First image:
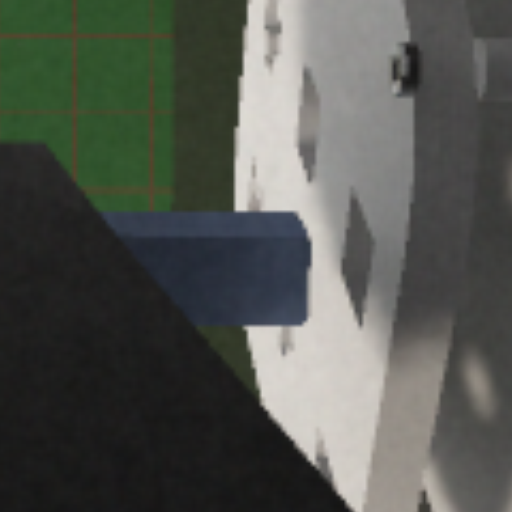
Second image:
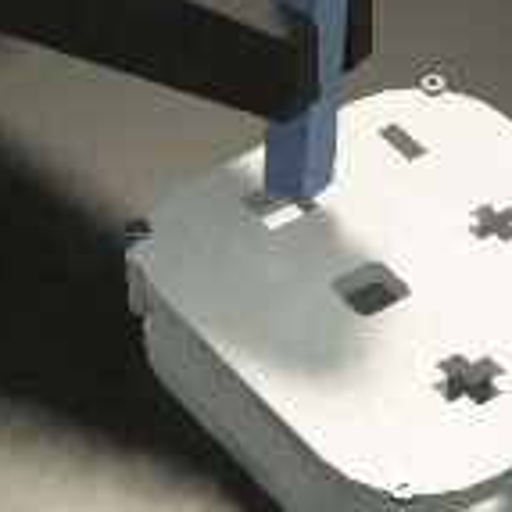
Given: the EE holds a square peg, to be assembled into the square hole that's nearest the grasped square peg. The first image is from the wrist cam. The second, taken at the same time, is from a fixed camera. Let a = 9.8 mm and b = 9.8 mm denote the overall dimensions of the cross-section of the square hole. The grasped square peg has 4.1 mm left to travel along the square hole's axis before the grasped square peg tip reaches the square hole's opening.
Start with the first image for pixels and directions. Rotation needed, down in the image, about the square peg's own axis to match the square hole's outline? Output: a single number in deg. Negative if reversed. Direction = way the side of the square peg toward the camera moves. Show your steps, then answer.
Across its tip, its midline runs from (304, 304) to (306, 230)
Matched to the square hole, that would run from (302, 299) to (307, 234)
So it's rolled about 16° up in the image
So: 16

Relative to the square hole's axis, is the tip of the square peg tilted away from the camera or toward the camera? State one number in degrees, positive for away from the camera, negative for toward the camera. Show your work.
If it were straight, the square peg would be seen about 79° from end-on
It's seen about 83° from end-on
Its back end leans 83 - 79 = 4° away from the camera, so its tip points toward the camera
So: -4

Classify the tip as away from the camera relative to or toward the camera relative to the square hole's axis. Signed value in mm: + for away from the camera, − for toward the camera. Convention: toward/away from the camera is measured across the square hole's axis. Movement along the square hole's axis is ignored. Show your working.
The first image: tip at (305, 267), square hole at (356, 257)
The second image: tip at (298, 186), square hole at (279, 202)
Let g be the gap along the axis, d the offset away from the first image's camera, and s the offset downward in the first image
s ≈ 0.9 mm
In the first image it looks 4.7 mm out along the axis: 0.97 g + 0.23 d = 4.7
In the second image it looks 3.3 mm across the axis (right is positive): 0.92 d + 0.38 s = 3.3
Solving: g = 4.1 mm, d = 3.2 mm
So: 3.2

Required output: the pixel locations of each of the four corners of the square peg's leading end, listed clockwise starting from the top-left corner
(302, 219), (311, 240), (308, 317), (299, 292)

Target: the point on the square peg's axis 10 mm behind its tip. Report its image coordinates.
(198, 267)

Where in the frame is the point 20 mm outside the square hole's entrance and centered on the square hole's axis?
(138, 257)

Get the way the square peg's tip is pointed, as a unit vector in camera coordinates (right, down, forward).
[1.00, 0.00, -0.07]

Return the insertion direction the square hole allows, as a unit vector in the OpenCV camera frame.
[1.00, 0.00, 0.00]

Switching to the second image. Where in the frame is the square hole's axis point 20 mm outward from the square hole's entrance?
(276, 114)

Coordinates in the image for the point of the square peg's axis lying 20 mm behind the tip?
(303, 98)

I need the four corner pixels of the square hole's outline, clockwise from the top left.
(239, 199), (286, 176), (319, 206), (272, 230)

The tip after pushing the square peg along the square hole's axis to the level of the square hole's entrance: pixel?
(298, 203)

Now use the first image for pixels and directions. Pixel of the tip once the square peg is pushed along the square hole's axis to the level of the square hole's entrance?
(348, 267)

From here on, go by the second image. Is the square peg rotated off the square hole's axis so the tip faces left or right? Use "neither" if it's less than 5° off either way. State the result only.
neither

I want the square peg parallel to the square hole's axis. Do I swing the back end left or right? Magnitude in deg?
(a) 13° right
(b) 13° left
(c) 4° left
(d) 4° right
c

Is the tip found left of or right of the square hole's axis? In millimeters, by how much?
right, 3.3 mm
